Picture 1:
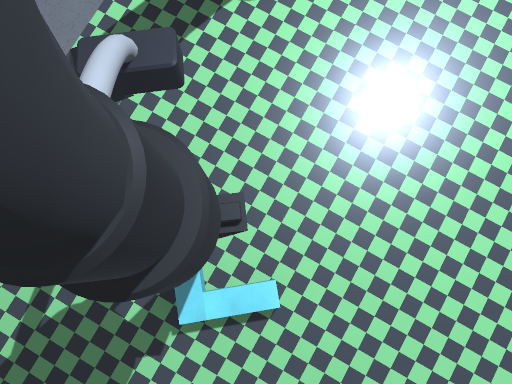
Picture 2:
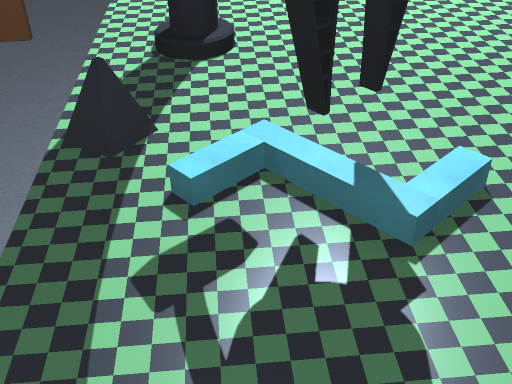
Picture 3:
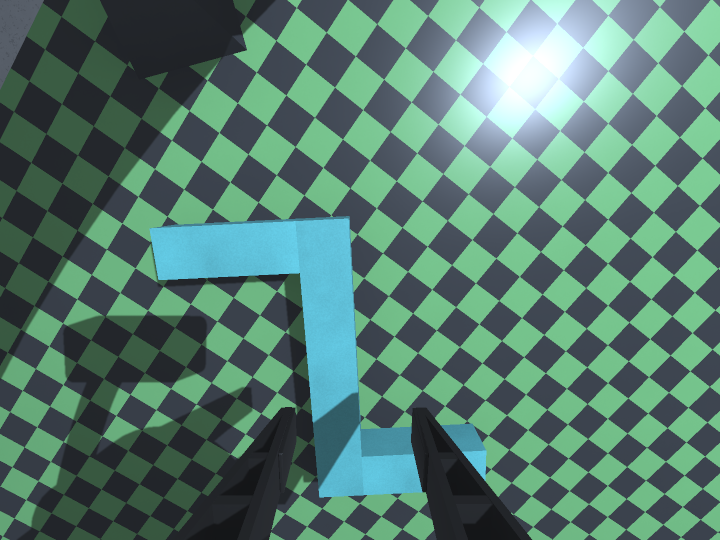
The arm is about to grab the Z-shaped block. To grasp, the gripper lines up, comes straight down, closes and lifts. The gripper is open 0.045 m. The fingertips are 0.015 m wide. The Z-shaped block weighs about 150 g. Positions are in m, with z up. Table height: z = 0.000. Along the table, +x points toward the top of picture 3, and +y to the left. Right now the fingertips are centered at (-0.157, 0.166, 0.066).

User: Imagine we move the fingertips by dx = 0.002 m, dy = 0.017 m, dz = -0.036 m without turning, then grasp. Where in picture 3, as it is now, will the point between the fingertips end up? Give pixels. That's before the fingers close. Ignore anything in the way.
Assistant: (319, 373)

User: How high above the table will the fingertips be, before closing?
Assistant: 0.030 m

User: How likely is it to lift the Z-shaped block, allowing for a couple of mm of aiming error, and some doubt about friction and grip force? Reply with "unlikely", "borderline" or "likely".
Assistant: unlikely
